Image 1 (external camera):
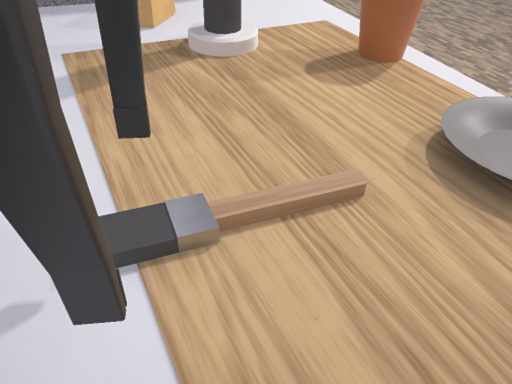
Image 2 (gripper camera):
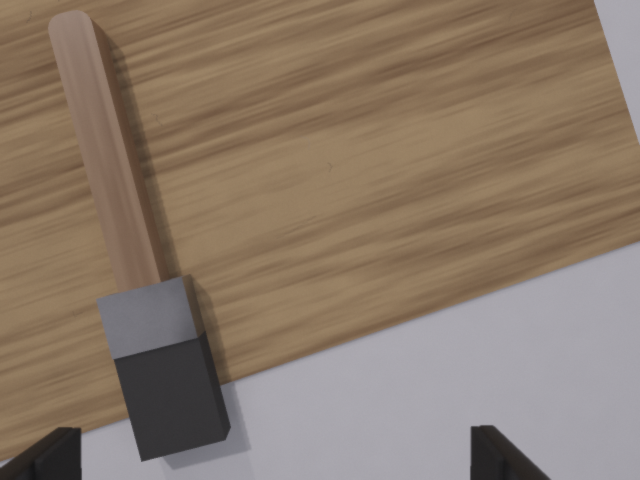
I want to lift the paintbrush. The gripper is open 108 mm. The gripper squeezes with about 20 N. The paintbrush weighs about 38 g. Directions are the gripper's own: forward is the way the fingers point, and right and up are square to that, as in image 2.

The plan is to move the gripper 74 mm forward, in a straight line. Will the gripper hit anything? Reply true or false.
true

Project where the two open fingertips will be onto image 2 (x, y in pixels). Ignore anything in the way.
(170, 369) and (410, 368)

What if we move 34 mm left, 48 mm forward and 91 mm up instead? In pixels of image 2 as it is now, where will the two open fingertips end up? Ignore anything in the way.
(57, 155) and (340, 156)

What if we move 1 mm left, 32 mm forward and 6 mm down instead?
(128, 425) and (434, 424)

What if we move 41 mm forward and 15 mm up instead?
(141, 358) and (430, 358)

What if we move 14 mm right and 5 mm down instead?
(132, 472) and (518, 470)
